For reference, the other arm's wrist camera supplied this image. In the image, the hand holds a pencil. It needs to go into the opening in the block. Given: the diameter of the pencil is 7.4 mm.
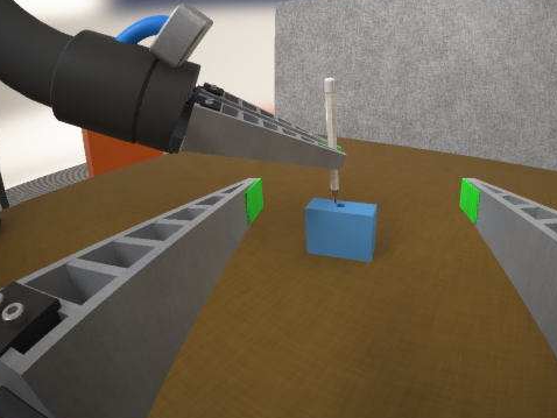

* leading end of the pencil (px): (335, 203)
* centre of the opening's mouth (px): (340, 205)
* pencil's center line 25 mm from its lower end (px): (334, 179)
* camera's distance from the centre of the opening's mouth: 28.8 cm
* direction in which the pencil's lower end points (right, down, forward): [0.02, 0.87, 0.50]
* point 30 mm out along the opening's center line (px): (340, 173)
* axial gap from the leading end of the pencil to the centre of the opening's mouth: 2.5 mm
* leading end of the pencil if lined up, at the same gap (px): (340, 203)
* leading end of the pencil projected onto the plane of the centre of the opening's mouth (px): (335, 206)
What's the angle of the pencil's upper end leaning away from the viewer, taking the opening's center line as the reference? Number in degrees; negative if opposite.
-11
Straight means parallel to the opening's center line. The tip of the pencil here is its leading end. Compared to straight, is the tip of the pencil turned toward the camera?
No
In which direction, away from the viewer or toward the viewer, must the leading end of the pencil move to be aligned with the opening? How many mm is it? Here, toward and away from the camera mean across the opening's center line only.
Can't tell exactly from this view: probably between 1.0 mm toward and 10.0 mm away. I'd look again from closer, or from another side.
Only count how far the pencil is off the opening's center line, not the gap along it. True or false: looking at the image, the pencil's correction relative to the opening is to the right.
True
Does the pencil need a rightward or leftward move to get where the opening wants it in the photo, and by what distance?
Rightward, 4.2 mm
